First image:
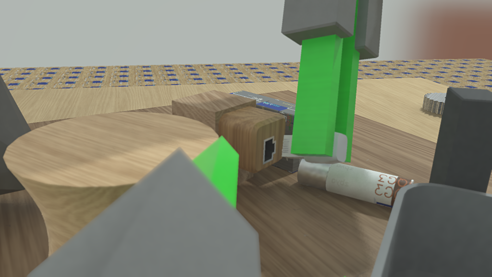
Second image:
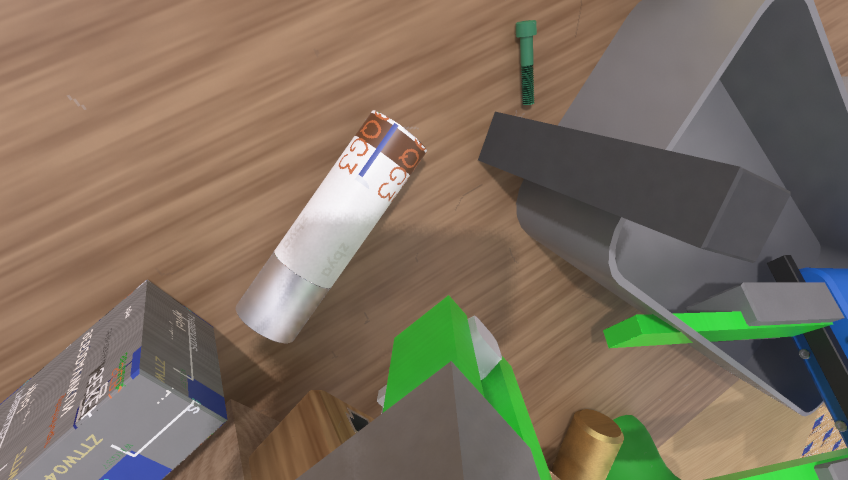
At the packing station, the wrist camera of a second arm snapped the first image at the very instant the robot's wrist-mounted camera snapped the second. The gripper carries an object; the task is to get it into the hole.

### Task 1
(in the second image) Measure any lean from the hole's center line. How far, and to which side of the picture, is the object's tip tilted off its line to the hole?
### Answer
10° to the left

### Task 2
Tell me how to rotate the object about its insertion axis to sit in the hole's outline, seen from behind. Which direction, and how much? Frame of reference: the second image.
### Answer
Counterclockwise, 25 degrees

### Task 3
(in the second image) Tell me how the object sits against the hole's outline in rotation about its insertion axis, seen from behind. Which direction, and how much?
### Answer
Clockwise, 25 degrees

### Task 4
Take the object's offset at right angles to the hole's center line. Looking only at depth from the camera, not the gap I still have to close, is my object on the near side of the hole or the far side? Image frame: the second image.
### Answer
It's on the near side.

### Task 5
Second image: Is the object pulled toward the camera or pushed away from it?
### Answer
pulled

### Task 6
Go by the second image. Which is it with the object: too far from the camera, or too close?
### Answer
Too close to the camera, 4 mm.

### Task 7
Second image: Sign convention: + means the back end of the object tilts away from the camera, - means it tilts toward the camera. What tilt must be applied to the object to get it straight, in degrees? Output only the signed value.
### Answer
+10
